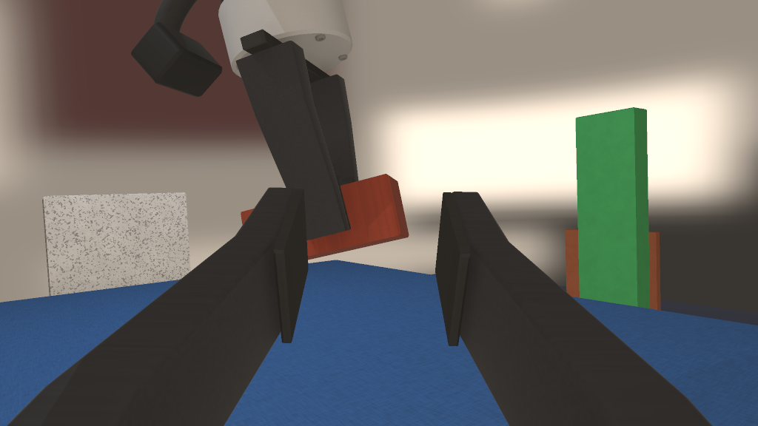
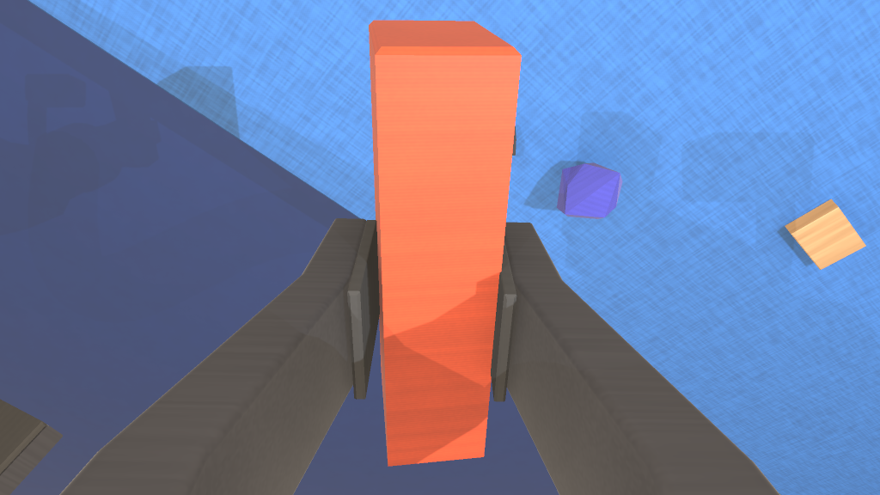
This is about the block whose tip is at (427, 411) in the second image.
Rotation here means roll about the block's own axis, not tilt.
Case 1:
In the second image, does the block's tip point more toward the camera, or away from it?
away

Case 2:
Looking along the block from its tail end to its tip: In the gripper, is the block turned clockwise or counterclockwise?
counterclockwise
